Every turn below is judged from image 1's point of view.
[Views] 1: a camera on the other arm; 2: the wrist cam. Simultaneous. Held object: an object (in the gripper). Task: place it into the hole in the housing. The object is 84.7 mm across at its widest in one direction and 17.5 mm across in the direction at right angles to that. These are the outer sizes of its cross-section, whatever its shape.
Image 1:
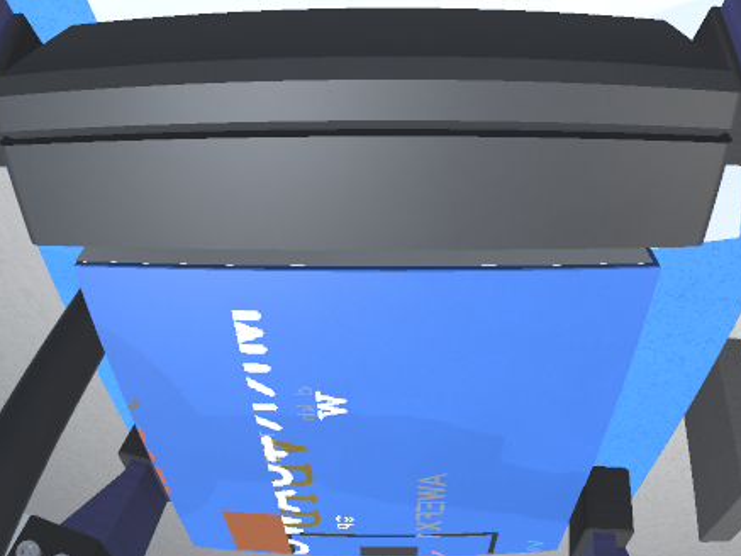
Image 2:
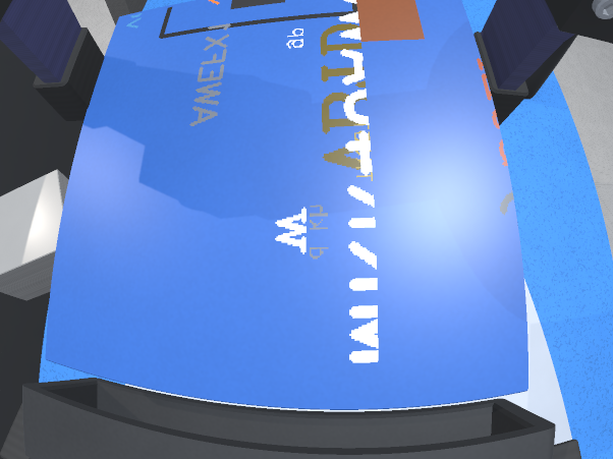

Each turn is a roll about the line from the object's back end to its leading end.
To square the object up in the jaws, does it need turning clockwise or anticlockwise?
Clockwise

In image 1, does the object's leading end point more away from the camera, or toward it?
Toward

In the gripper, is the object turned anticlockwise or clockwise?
Anticlockwise
